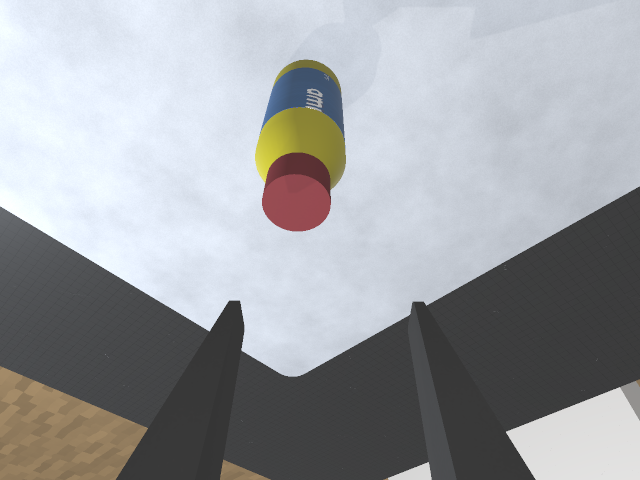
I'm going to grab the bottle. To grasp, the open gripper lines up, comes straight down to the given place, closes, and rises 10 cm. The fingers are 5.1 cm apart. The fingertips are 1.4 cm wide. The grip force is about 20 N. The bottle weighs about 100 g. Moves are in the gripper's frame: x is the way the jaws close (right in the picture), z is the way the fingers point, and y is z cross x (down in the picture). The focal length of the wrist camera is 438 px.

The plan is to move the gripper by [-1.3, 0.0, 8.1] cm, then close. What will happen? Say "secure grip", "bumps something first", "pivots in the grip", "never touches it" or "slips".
secure grip
